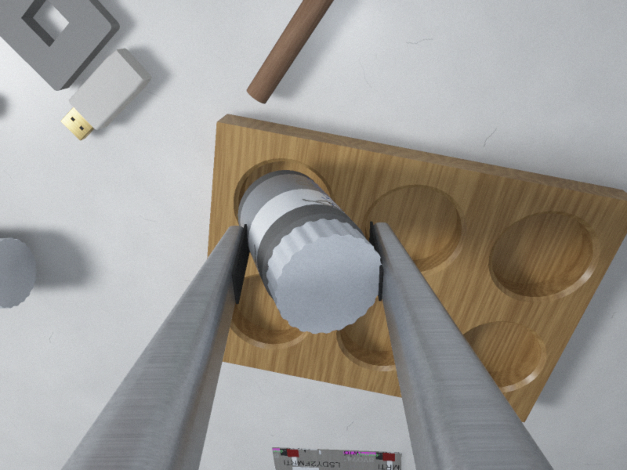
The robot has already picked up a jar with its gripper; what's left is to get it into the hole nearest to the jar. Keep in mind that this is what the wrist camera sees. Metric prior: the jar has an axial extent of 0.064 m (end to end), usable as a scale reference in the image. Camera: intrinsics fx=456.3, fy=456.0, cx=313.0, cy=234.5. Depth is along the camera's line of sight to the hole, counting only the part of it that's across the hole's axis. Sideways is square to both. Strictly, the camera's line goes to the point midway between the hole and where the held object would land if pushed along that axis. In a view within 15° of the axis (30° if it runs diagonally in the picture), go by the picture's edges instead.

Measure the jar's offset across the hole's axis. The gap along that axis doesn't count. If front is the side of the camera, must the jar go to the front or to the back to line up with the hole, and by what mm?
To the back, 3.1 mm.
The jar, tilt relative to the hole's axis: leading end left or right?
left
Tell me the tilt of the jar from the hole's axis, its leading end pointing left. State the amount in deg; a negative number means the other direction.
22
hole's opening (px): [284, 208]
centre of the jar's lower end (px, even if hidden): [281, 211]
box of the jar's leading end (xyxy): [242, 173, 318, 246]
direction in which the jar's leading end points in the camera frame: [-0.31, -0.42, 0.85]
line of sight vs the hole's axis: 25°
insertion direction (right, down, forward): [0.10, -0.44, 0.89]
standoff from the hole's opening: 10.4 mm
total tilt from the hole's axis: 24°
